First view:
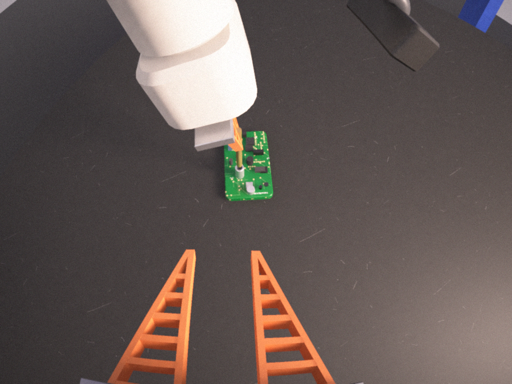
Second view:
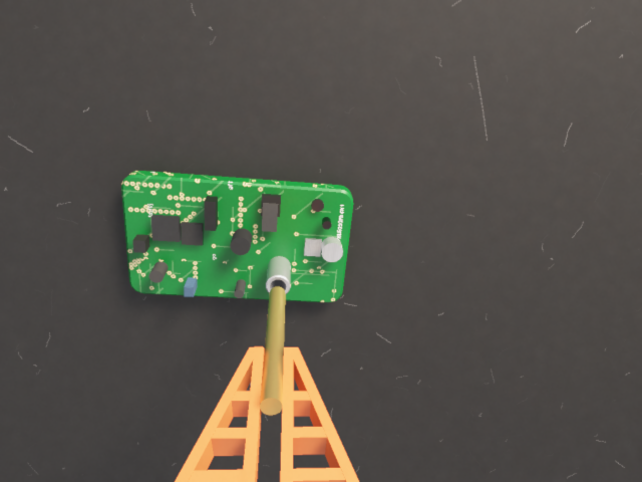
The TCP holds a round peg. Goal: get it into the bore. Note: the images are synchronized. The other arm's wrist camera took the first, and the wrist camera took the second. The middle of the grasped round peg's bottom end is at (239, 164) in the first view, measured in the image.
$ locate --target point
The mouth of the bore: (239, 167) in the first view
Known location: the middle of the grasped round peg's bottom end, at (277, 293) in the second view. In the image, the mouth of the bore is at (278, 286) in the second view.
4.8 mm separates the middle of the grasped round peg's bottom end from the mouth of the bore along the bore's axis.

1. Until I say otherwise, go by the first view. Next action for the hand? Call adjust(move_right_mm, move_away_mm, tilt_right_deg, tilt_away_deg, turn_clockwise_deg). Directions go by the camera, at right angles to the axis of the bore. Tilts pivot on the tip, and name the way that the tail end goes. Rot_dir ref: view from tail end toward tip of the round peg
adjust(-0.1, -0.1, 0, 0, 0)
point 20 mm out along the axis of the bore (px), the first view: (239, 156)
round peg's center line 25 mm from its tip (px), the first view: (238, 150)
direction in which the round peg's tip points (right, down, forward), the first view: [-0.03, 0.44, 0.90]
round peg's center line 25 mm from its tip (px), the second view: (275, 336)
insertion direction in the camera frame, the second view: [-0.07, -0.42, 0.90]
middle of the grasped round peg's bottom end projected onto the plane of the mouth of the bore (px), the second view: (277, 286)
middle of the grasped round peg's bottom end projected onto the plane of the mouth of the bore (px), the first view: (239, 167)
